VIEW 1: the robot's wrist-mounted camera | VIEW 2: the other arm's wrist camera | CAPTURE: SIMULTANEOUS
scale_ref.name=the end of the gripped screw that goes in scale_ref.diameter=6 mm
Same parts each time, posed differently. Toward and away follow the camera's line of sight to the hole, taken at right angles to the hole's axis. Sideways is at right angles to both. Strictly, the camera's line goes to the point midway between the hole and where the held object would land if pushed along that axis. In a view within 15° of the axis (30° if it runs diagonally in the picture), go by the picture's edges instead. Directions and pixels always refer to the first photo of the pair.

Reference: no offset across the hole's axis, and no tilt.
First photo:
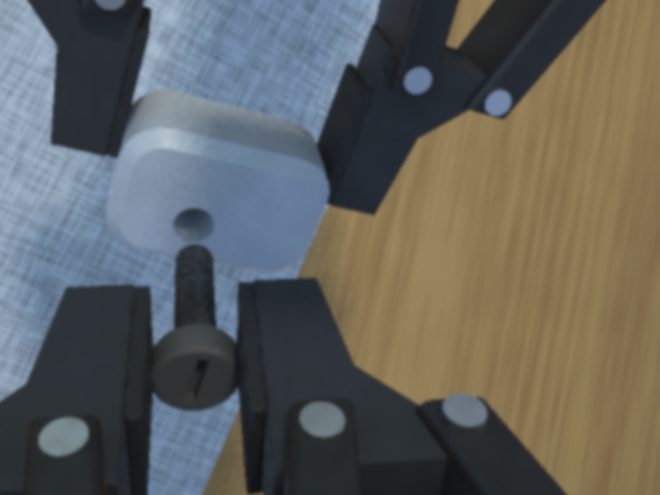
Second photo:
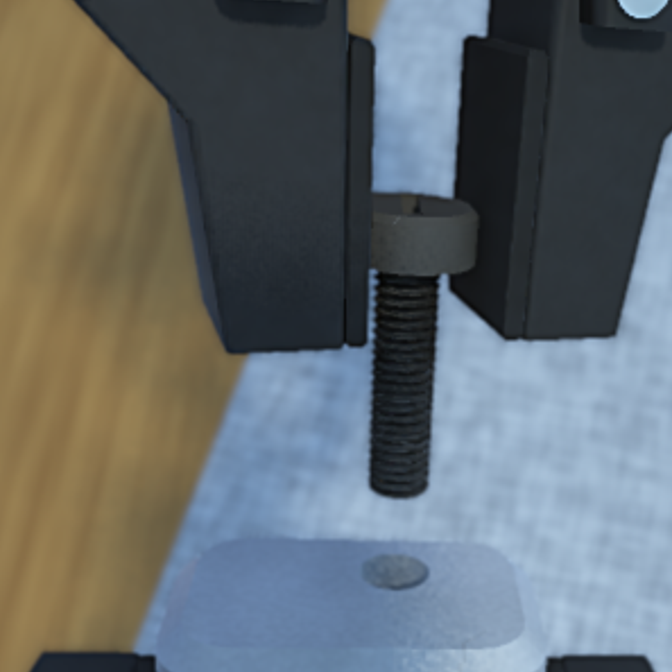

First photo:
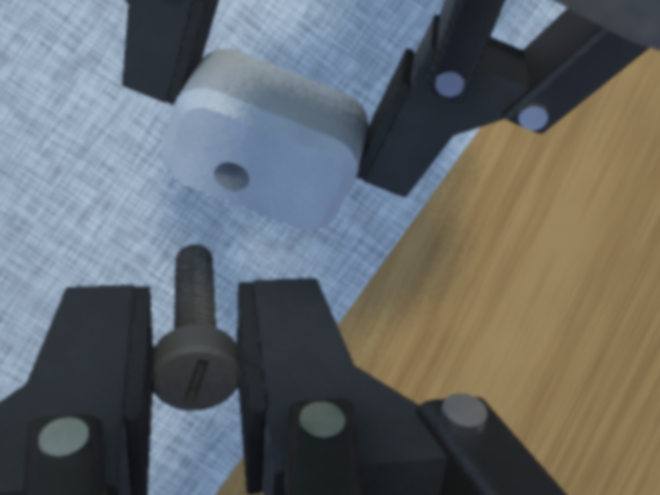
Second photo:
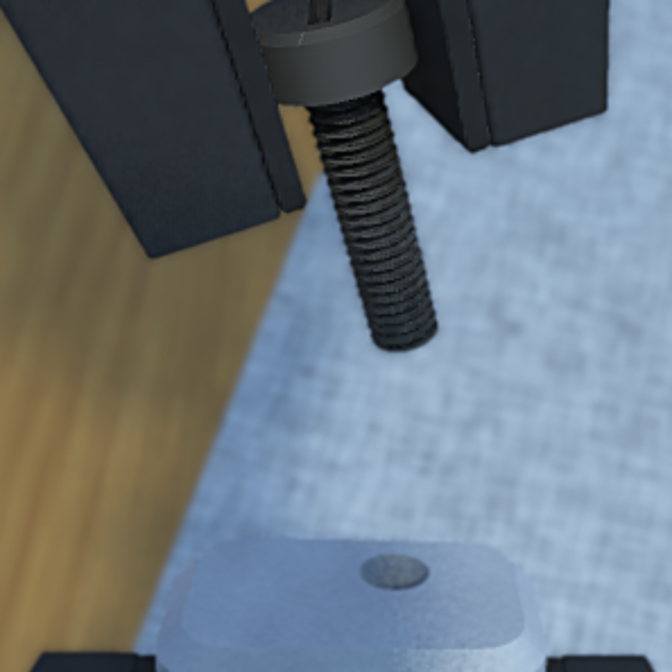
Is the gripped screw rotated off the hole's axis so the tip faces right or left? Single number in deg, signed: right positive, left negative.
-14
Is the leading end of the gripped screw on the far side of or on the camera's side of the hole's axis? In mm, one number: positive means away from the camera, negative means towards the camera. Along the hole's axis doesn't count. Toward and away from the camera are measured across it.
-4.2
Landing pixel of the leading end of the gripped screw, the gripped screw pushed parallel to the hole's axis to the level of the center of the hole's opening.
(237, 160)

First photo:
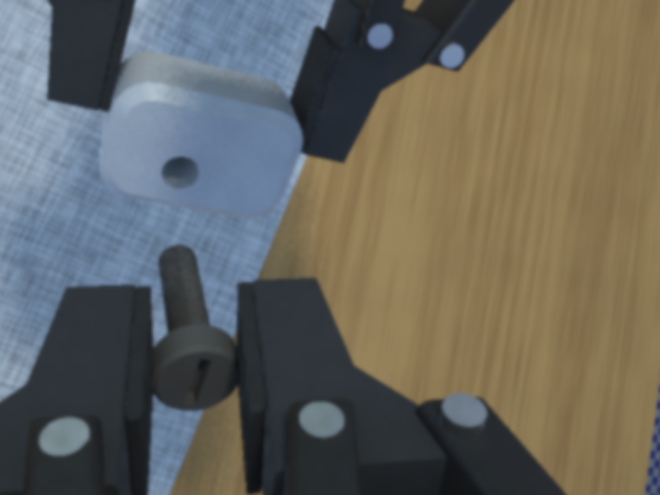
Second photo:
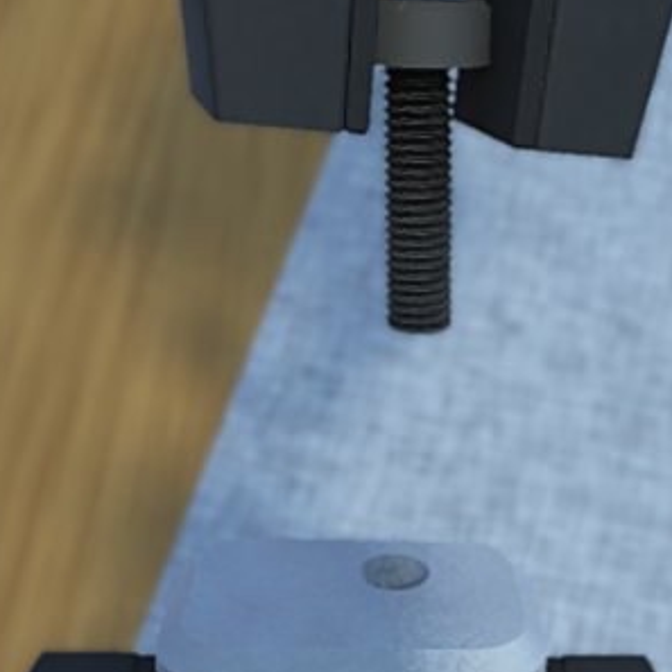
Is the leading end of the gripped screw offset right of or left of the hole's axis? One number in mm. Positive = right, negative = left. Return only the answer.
-1.7
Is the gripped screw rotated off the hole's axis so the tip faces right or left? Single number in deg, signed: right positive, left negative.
-3
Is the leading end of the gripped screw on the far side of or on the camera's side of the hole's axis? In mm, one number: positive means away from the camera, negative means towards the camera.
1.1
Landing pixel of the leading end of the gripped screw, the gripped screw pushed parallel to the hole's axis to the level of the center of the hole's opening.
(171, 178)

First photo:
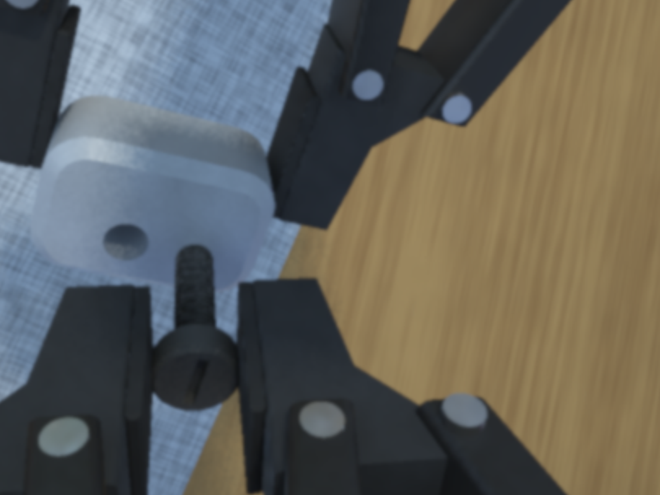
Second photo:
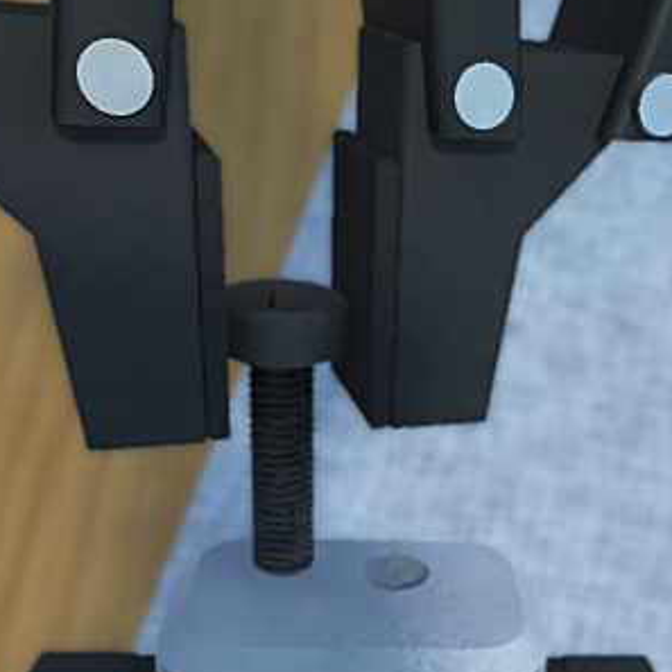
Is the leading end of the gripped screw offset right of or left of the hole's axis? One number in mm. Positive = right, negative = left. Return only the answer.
10.5
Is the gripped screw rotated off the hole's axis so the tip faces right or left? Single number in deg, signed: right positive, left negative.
0
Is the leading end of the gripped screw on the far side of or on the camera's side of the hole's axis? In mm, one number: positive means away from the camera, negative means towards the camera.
2.0
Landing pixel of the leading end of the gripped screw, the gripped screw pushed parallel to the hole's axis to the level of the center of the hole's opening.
(194, 254)
